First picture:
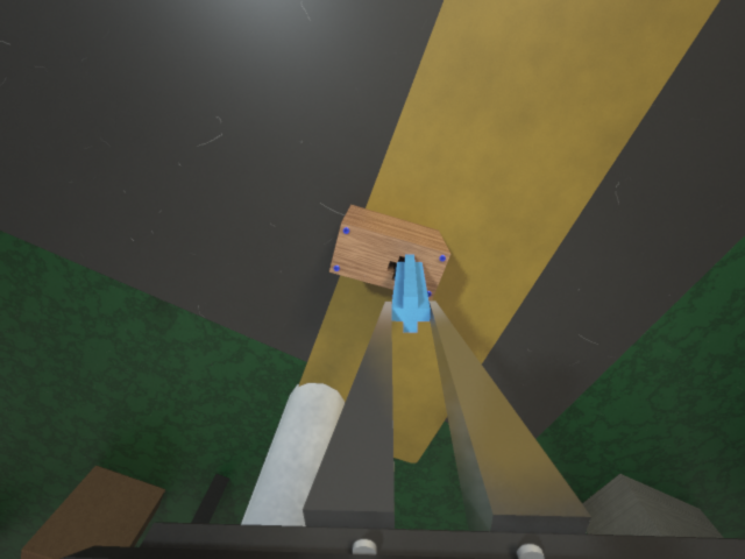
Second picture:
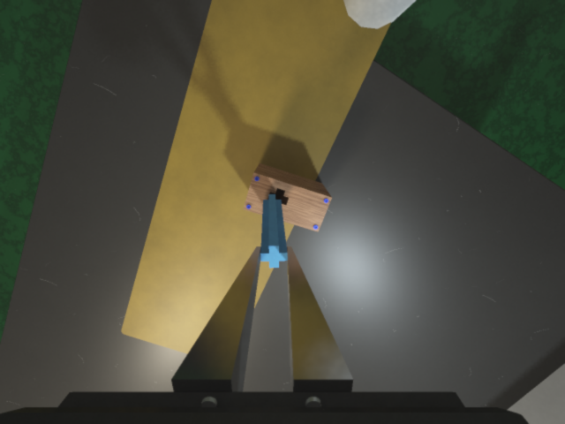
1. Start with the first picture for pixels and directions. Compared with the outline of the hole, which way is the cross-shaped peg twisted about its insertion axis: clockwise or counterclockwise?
It's twisted counterclockwise.
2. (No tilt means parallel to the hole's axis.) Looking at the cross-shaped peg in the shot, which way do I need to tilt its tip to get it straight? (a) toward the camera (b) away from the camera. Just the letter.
a
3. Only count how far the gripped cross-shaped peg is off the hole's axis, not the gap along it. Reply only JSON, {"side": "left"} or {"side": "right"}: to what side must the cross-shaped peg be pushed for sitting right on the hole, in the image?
{"side": "left"}
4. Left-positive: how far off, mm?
-7.5 mm
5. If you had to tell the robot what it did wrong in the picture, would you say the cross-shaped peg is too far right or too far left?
I'd say it's too far right.
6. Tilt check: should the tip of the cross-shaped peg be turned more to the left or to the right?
left
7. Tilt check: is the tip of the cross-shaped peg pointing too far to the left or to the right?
right
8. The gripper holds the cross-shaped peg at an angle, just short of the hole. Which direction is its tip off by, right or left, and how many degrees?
Right, 2 degrees
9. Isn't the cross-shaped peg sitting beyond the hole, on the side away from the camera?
No
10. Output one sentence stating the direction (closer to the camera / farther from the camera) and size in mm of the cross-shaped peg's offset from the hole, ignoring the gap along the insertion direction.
The cross-shaped peg is 3.1 mm closer to the camera.
